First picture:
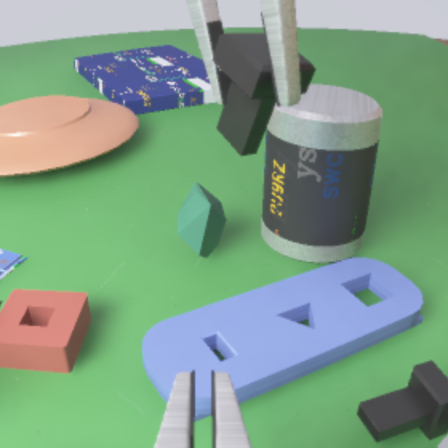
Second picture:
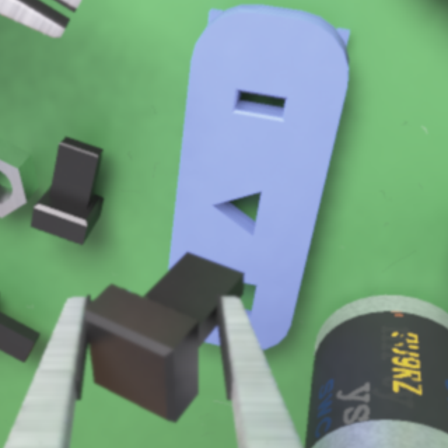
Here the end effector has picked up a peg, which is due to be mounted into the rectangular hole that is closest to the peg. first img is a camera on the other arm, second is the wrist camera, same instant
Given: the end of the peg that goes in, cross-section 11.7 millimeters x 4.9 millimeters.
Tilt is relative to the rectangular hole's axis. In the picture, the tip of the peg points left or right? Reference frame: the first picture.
left
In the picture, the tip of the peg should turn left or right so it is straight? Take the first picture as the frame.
right
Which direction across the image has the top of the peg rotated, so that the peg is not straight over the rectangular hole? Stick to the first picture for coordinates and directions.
Right
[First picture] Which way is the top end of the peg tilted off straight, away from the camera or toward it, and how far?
Toward the camera, 13 degrees
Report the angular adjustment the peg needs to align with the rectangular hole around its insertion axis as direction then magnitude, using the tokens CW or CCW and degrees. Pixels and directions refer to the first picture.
CW 5
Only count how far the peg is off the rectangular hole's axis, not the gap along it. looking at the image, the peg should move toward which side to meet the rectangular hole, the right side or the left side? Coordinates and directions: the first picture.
the left side
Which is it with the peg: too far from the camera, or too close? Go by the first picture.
Too far from the camera, 3.7 mm.
